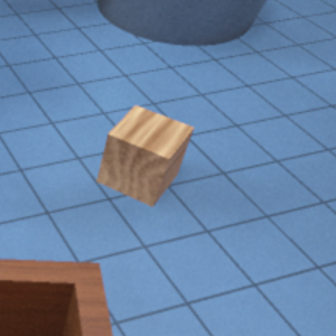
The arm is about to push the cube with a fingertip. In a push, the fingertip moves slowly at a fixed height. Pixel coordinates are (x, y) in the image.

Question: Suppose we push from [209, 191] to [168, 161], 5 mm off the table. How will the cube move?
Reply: It slides, and turns counterclockwise by about 40° (seen from above).
